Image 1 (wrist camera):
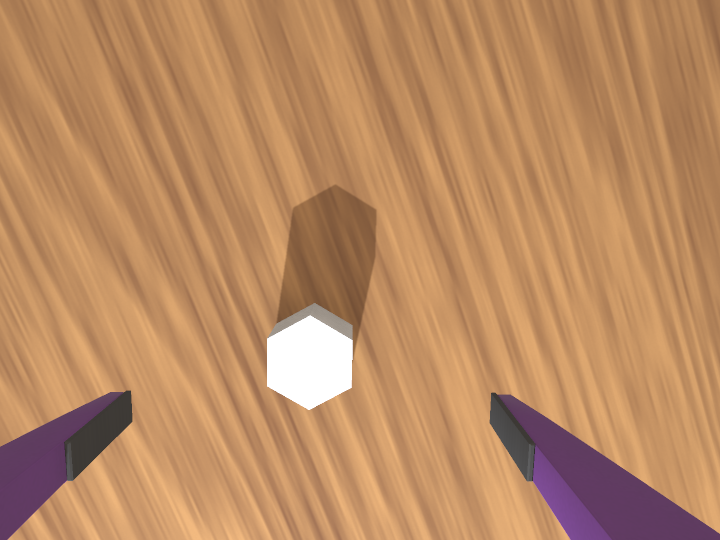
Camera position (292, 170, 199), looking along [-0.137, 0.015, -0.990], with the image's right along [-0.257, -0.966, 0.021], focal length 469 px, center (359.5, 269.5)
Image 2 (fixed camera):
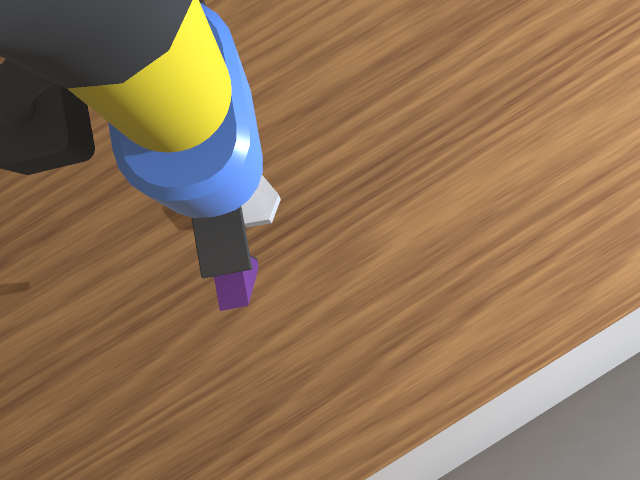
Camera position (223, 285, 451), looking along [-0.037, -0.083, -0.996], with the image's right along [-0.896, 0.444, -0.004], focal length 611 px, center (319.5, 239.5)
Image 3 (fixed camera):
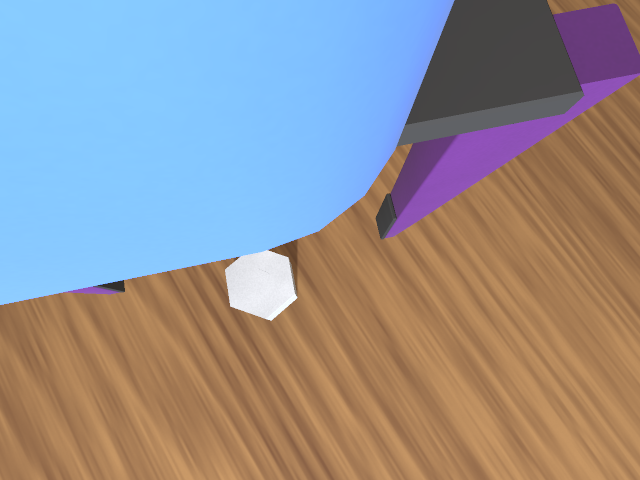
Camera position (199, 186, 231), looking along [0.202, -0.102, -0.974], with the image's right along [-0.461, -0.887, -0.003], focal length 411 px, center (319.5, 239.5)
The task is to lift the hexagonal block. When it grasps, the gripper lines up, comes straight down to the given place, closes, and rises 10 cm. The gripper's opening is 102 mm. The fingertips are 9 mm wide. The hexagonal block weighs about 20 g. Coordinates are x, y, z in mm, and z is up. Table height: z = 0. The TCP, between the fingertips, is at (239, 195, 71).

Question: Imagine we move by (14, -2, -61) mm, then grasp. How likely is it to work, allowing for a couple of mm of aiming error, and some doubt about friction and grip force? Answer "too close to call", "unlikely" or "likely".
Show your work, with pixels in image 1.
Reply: Open fingertips: (195, 309) and (444, 311)
Their height above the table: 10 mm
Way in: clear.
The fingers overlap it by 13 mm from their tips.
They only catch its edge, so the first finger pushes it aside.
Answer: unlikely

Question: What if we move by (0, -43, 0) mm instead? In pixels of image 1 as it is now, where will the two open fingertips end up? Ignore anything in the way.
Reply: (277, 367) and (634, 370)

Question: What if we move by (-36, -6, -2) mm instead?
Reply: (195, 507) and (534, 507)
